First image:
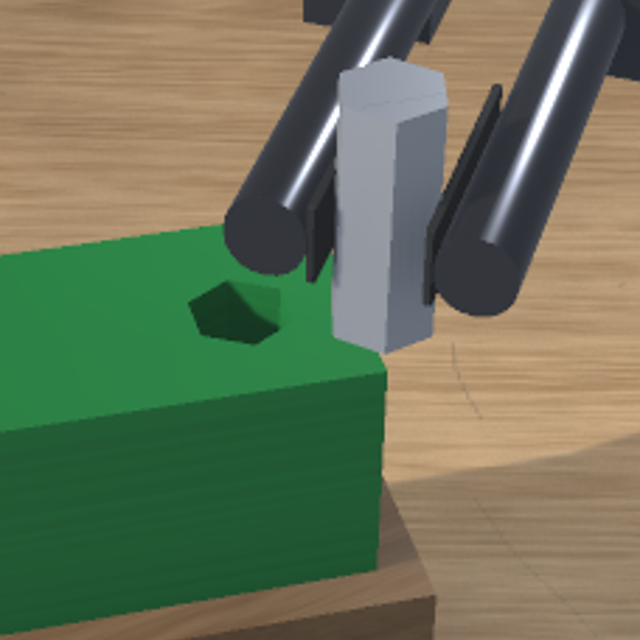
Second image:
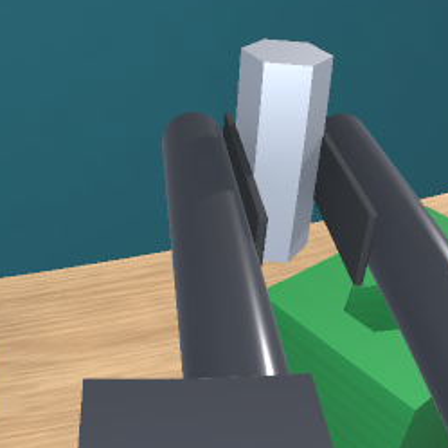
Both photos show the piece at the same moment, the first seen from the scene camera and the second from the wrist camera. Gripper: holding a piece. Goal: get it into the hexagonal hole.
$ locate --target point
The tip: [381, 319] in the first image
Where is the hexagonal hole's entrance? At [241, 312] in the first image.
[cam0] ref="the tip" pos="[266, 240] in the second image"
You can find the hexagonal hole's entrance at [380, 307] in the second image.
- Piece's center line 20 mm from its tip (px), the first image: [386, 213]
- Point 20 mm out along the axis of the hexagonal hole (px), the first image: [242, 210]
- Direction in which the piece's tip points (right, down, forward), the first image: [-0.03, 0.78, 0.63]
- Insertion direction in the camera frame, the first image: [-0.03, 0.78, 0.63]
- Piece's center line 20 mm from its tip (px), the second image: [276, 157]
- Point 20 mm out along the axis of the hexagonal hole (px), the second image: [400, 231]
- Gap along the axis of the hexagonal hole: 12 mm
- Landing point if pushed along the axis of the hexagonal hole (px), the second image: [260, 285]
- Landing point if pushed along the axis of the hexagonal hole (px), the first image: [378, 379]
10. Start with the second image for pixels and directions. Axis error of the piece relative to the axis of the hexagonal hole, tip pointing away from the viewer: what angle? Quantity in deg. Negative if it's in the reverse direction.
0
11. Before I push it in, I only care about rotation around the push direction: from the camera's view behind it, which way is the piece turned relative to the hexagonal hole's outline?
Clockwise
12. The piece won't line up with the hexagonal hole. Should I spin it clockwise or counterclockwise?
Spin it 13° counterclockwise.
